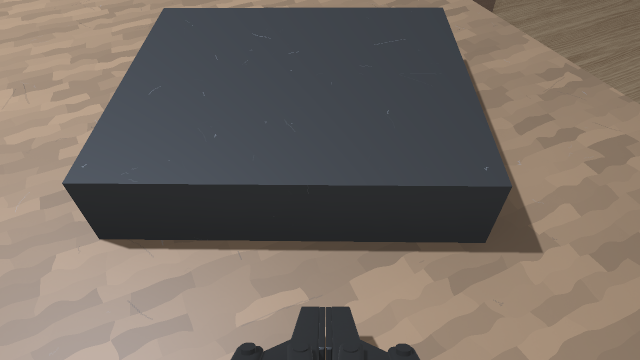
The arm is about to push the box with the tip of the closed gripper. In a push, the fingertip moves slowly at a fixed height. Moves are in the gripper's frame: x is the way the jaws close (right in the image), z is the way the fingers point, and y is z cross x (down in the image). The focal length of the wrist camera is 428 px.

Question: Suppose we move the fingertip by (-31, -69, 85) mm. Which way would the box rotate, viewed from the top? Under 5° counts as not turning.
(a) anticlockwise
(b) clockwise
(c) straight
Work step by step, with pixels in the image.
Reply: The push goes from (325, 331) to (267, 134).
In the image, it goes mostly up.
The center of mass is at (297, 105). Projected to the push's height, it's at (298, 118).
The push's line passes left of the center of mass.
Pushing up, left of the center of mass, turns it clockwise.
Answer: b

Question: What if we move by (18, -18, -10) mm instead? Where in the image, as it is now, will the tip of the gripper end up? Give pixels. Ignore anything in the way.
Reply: (377, 298)
